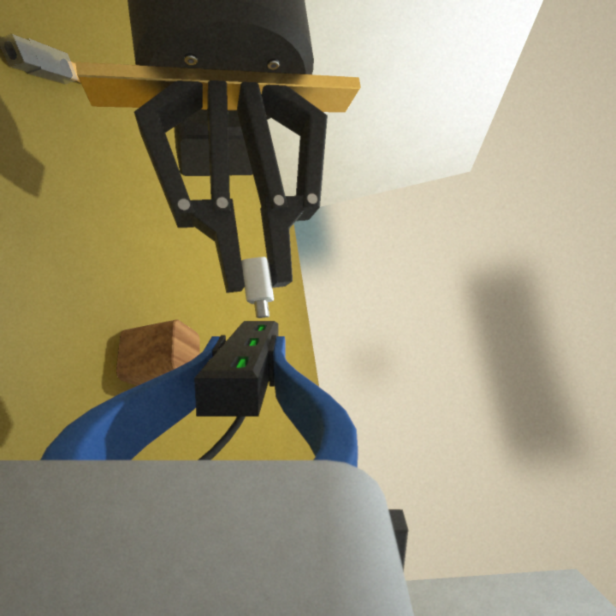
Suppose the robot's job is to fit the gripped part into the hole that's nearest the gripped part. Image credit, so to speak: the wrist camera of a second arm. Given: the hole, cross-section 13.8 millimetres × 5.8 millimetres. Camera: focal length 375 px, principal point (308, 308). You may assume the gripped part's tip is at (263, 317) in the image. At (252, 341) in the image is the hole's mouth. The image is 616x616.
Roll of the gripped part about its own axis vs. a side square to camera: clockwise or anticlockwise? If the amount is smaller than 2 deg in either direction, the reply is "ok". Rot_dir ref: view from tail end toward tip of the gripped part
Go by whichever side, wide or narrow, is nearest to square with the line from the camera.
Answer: clockwise
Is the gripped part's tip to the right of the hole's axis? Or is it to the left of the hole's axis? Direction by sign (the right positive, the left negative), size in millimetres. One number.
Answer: 5
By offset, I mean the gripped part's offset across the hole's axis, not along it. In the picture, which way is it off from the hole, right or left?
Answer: right
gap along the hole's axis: 11 mm
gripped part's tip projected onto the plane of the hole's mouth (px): (263, 342)
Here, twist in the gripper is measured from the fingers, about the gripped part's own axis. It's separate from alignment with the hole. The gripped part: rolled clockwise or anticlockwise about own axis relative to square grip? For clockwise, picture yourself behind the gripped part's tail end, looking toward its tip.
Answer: clockwise
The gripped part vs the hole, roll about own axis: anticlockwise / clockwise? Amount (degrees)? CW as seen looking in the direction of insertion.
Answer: anticlockwise, 3 deg
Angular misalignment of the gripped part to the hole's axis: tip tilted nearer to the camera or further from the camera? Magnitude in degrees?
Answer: nearer, 14 deg
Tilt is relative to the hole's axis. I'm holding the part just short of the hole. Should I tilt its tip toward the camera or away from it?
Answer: Away from the camera.
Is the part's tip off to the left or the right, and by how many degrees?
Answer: The right, 7°
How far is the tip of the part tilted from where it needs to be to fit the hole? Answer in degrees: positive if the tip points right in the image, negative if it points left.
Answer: +7°
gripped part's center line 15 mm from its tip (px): (258, 283)
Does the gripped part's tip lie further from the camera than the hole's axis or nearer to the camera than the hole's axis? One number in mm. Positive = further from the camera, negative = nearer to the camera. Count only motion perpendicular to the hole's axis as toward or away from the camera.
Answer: -2
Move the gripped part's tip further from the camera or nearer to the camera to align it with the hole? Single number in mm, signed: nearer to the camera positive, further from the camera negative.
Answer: -2
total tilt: 15 deg
